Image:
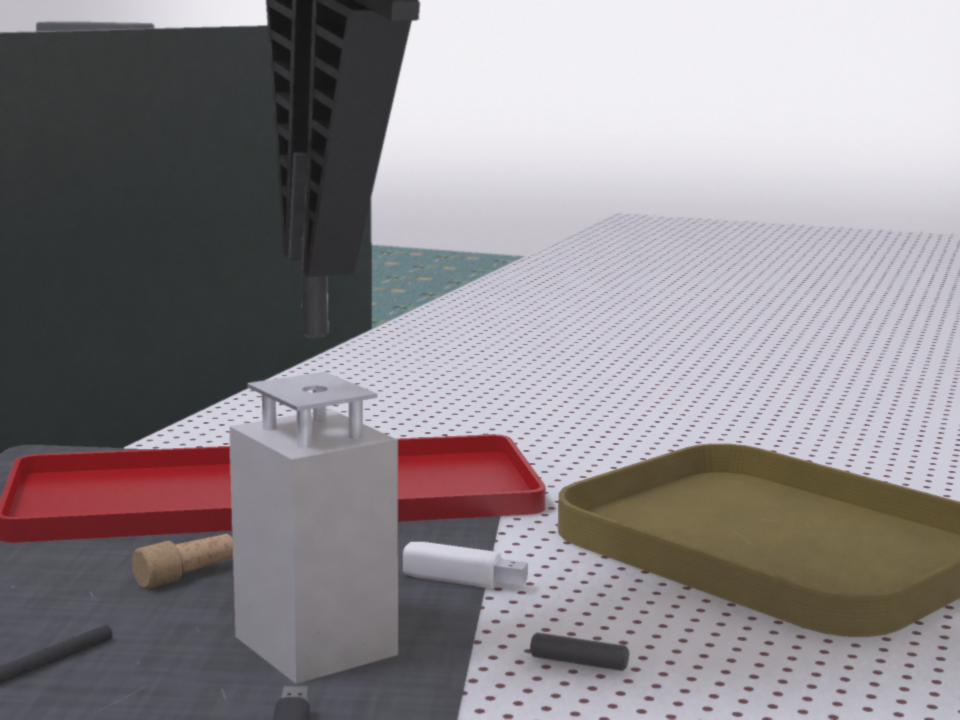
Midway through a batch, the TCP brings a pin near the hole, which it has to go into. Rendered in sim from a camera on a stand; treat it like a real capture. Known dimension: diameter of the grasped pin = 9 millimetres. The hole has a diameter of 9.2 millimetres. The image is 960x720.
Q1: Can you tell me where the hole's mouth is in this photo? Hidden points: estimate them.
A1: (315, 389)

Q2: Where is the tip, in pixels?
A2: (315, 335)

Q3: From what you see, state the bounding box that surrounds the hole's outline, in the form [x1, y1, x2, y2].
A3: [302, 385, 328, 392]

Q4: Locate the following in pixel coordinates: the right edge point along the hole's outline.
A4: (328, 388)

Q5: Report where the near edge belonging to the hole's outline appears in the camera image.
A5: (315, 392)

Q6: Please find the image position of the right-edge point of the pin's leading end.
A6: (325, 335)

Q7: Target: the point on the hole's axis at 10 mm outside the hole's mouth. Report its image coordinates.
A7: (314, 361)

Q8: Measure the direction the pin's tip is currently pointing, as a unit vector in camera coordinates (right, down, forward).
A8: [-0.01, 0.97, 0.23]

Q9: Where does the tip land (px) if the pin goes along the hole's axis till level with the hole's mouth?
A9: (316, 389)

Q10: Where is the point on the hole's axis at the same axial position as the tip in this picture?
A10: (314, 335)

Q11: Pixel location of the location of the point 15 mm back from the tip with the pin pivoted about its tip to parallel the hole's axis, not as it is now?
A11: (314, 293)

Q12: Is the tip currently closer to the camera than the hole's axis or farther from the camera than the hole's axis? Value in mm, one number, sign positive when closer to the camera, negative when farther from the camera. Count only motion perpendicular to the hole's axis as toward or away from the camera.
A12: 0.6

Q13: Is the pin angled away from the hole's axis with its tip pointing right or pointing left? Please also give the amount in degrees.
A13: 0°

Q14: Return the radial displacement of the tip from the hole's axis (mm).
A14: 0.7
